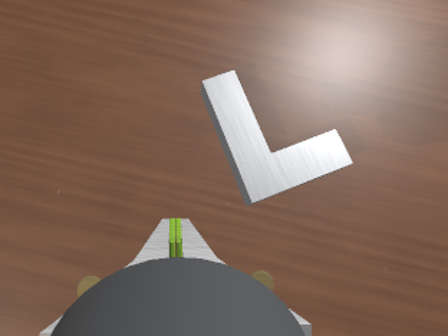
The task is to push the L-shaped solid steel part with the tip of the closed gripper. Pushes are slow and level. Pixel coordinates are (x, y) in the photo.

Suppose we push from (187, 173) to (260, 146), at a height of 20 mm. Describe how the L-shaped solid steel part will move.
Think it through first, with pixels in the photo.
In the photo, it goes mostly right.
The center of mass is at (263, 145).
The push's line passes through the center of mass.
Pushing right, through the center of mass, slides it with almost no turn.
Answer: It slides along with almost no turn.
